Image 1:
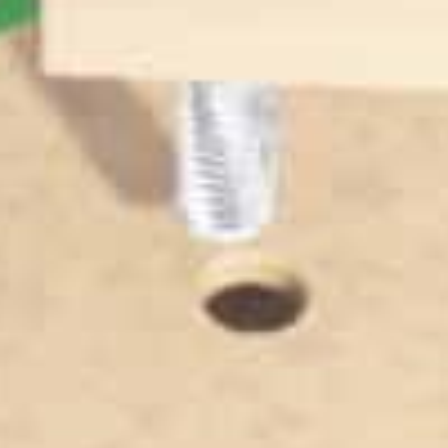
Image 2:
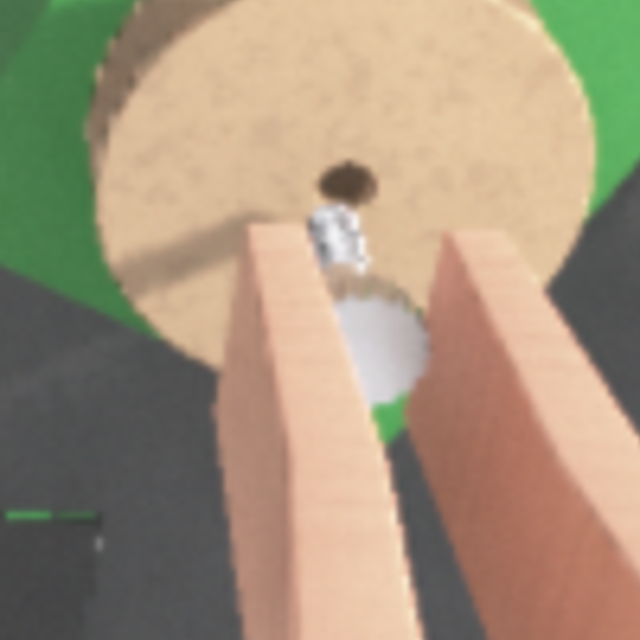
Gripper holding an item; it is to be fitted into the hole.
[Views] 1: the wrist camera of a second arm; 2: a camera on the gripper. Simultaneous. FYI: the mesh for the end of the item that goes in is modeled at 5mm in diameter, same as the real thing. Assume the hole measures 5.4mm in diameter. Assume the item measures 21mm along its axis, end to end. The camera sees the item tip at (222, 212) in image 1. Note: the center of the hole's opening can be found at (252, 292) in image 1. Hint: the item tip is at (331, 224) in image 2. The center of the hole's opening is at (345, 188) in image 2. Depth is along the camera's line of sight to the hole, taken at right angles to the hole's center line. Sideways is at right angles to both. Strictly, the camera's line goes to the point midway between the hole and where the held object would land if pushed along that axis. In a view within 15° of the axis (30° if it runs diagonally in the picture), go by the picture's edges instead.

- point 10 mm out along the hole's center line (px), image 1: (263, 149)
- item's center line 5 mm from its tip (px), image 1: (227, 135)
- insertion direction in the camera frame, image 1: [-0.03, 0.64, 0.76]
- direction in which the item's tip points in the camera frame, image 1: [-0.03, 0.69, 0.73]
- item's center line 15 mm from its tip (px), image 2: (351, 315)
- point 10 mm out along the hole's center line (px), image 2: (364, 245)
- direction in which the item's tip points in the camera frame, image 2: [0.08, -0.51, 0.86]
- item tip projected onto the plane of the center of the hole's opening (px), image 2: (324, 203)
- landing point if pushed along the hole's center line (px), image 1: (219, 266)
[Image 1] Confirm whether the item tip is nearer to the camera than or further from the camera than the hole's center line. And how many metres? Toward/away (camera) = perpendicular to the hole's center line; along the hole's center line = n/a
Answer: 0.002 m further
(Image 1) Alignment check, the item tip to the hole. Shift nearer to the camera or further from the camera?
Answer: nearer
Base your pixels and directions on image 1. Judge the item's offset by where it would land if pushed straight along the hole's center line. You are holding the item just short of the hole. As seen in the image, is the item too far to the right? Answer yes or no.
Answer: No
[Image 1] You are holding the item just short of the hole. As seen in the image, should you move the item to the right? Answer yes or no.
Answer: Yes
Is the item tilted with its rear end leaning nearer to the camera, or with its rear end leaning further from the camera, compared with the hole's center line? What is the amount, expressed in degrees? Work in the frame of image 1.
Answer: 3° further
